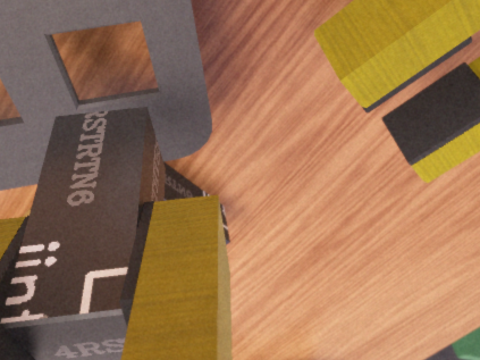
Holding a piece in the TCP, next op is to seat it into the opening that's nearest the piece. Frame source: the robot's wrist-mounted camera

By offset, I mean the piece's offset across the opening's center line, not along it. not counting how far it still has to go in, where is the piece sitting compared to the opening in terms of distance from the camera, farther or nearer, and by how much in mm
farther, 5 mm

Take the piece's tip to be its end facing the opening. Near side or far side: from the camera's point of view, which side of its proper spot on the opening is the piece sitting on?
Far side

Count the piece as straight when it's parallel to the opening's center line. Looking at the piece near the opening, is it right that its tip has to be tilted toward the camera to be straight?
No

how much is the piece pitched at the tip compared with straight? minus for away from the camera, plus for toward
+2°

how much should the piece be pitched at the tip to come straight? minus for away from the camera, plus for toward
-2°

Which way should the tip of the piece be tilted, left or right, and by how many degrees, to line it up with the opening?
Left, 5 degrees

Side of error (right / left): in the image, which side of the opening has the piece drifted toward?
Right
